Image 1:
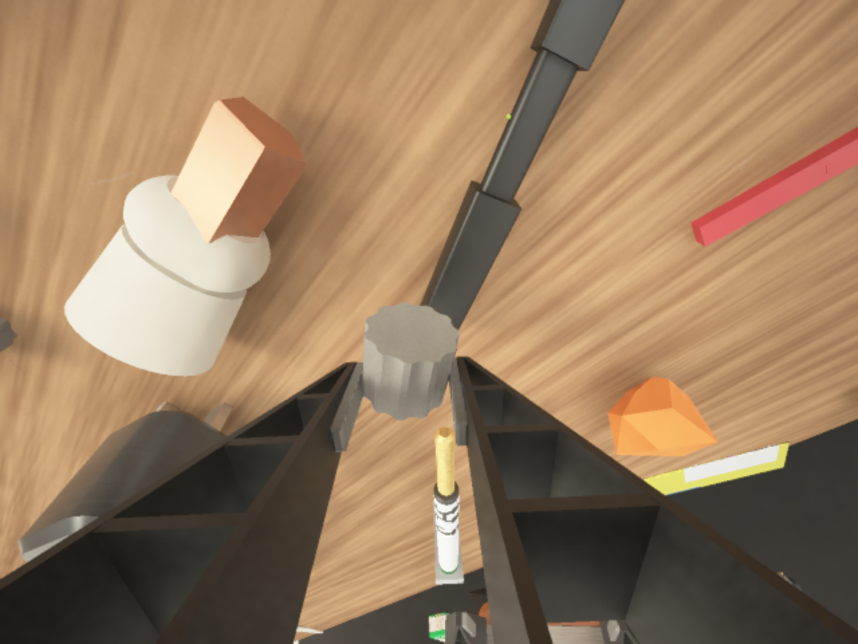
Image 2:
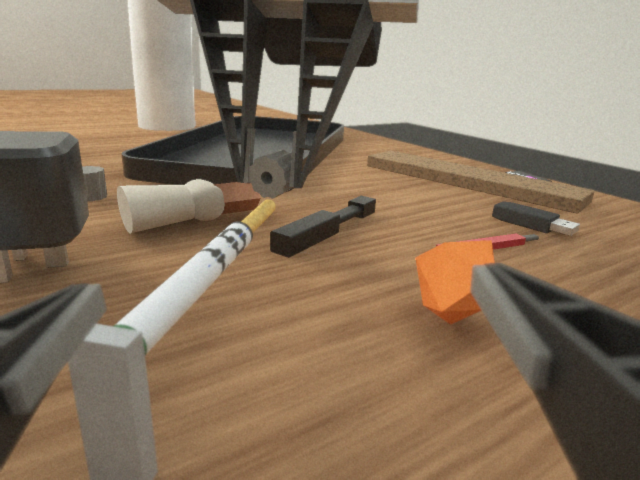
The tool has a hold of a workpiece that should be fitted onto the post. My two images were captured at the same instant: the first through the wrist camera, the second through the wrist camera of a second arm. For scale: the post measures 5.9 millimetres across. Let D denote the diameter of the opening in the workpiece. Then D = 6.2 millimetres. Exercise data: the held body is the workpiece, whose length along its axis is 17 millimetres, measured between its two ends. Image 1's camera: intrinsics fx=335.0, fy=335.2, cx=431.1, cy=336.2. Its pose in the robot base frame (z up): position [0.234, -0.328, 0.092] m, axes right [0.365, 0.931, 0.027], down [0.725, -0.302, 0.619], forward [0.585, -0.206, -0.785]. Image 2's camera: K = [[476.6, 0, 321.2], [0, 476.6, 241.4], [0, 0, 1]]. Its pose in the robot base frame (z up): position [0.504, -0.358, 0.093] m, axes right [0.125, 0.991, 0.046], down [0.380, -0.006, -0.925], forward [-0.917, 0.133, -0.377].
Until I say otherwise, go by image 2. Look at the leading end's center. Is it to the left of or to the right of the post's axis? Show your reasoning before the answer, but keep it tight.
Leading end at (266, 178), post at (269, 205)
Gap along the axis ≈ 25.5 mm
Pushed straight on, it lands at (247, 192)
Its miss has a component of 21.4 px left
Scale that way ≈ 2.31 px/mm
Offset = 21.4 / 2.31 = 9.3 mm
Answer: left
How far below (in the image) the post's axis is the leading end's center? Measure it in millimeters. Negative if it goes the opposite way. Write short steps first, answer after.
Leading end at (266, 178), post at (269, 205)
Gap along the axis ≈ 25.5 mm
Pushed straight on, it lands at (247, 192)
Its miss has a component of 11.4 px toward the top of the picture
Scale that way ≈ 2.32 px/mm
Offset = 11.4 / 2.32 = 4.9 mm
Answer: -4.9
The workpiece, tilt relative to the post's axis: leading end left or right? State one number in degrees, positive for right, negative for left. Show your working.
Leading end at (266, 178)
10 mm back along its center line: (276, 173)
If it were straight, that would be at (273, 173)
The difference has a component of 3.9 px right
At about 2.0 px/mm, that's 3.9 / 2.0 = 2.0 mm
Its rear end leans asin(2.0 / 10) = 12° that way, so its leading end points left
Answer: -12
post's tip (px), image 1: (444, 432)
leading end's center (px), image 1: (404, 386)
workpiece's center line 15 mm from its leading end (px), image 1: (411, 338)
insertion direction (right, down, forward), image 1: [0.04, 0.78, 0.62]
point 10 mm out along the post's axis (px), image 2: (276, 198)
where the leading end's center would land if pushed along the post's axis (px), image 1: (412, 447)
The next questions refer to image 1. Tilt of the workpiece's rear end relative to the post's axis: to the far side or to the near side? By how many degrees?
near side, 2°
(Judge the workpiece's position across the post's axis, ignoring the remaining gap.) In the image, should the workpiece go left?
No
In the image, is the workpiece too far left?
Yes
